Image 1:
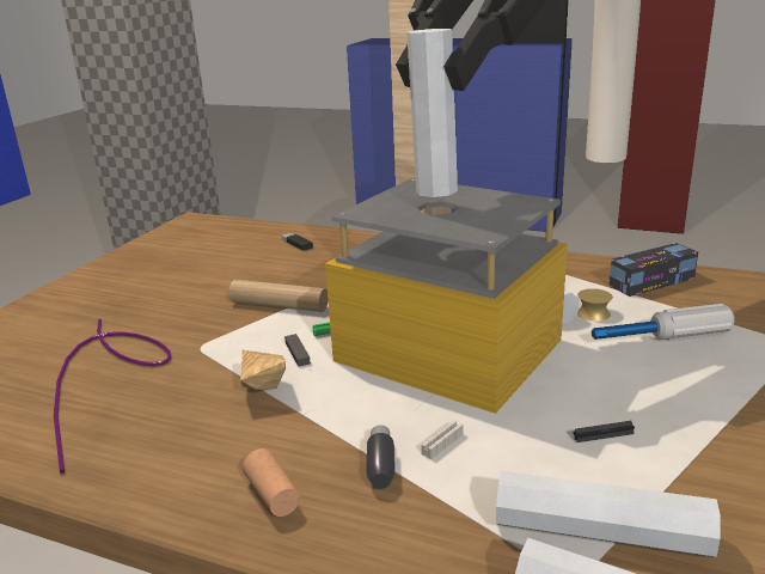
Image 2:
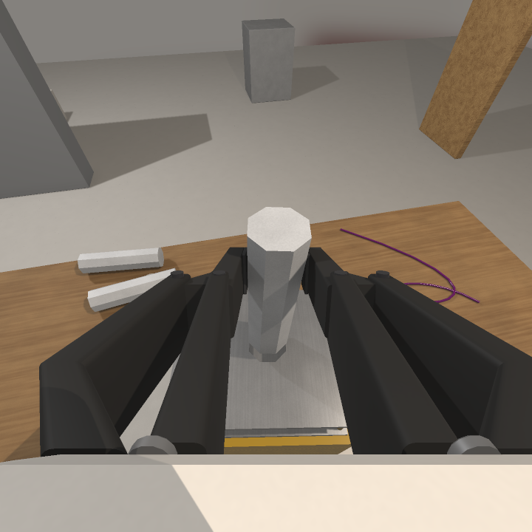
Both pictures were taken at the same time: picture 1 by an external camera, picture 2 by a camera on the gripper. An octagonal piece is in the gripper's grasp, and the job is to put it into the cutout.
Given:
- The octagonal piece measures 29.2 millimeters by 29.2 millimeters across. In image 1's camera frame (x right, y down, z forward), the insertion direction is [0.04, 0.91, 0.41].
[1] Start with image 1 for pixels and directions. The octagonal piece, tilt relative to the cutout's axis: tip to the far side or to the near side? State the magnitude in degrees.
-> 2° to the near side
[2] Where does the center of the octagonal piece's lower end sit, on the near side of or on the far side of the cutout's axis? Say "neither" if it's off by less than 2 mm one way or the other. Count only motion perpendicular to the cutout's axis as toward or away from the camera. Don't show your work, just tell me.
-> neither
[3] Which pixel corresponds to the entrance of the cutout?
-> (438, 208)
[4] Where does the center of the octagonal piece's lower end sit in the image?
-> (436, 191)
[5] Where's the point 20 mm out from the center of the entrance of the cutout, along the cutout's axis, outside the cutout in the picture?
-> (437, 182)
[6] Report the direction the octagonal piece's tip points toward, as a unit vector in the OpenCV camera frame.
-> [0.07, 0.92, 0.38]
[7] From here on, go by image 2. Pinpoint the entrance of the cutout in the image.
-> (267, 344)
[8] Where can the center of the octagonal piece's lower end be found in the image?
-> (267, 335)
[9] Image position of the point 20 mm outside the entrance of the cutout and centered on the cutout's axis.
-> (267, 333)
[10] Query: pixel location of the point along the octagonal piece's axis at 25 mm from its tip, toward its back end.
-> (269, 320)
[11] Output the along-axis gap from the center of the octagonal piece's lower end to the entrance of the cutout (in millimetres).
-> 13.5
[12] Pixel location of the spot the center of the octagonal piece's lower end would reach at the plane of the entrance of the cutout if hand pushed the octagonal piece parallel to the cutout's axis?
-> (267, 342)
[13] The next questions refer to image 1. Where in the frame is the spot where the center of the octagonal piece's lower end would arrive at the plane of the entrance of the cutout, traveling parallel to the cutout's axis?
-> (437, 208)
